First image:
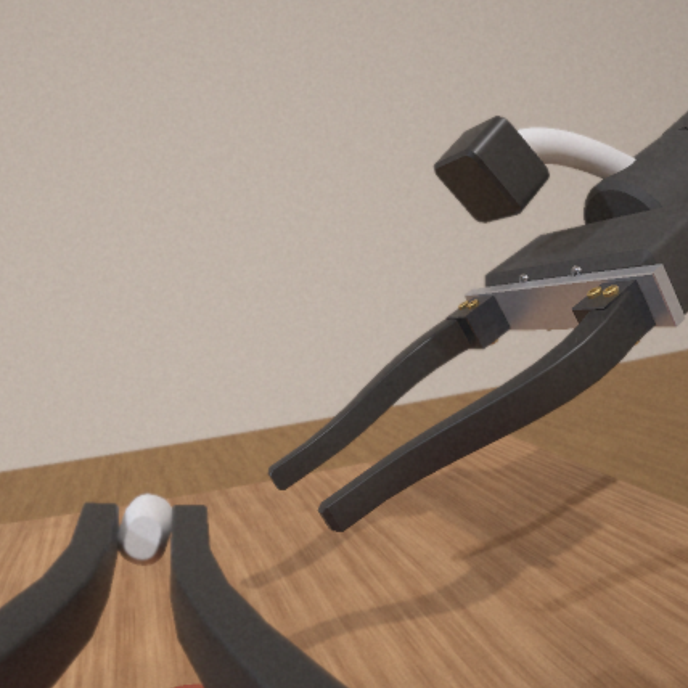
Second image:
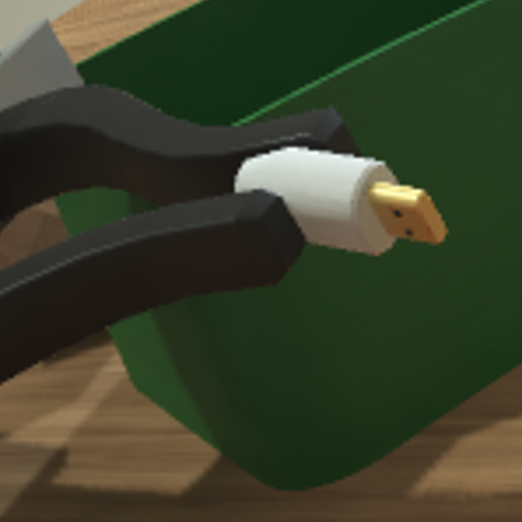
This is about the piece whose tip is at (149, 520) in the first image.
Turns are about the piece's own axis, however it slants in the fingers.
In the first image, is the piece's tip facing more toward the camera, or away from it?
Away
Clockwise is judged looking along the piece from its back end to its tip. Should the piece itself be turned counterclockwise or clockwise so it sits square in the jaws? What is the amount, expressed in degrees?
Counterclockwise, 16°
